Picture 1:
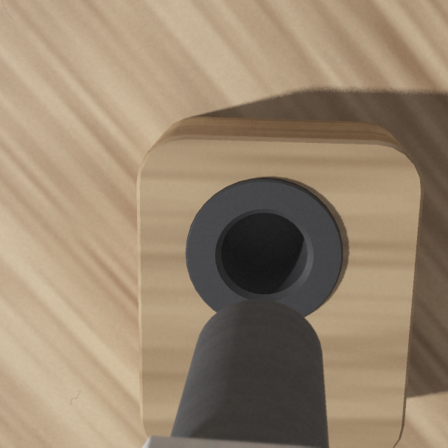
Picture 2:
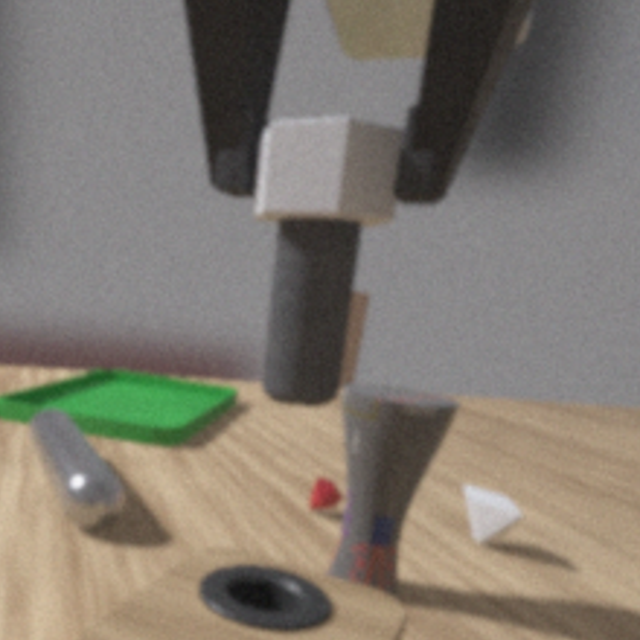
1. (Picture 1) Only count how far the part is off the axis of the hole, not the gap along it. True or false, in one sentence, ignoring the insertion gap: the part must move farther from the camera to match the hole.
True, it must move farther from the camera.
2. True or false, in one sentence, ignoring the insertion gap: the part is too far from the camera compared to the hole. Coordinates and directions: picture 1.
False, it is not too far from the camera.
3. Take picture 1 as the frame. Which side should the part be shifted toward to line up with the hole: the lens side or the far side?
the far side
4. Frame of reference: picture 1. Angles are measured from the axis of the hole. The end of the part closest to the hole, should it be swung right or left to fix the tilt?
It should be swung left.
